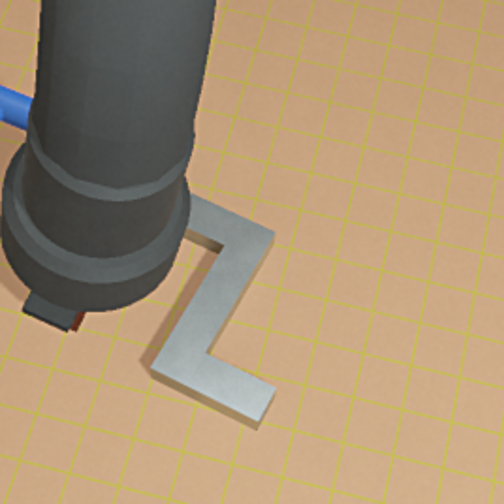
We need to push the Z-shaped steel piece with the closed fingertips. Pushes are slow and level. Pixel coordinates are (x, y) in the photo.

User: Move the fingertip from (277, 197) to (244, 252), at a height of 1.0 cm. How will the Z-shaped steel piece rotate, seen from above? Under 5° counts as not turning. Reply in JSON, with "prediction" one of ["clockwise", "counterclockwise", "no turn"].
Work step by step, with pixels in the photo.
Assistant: In the photo, it goes mostly down.
The center of mass is at (214, 303).
The push's line passes through the center of mass.
Pushing down, through the center of mass, slides it with almost no turn.
Answer: {"prediction": "no turn"}
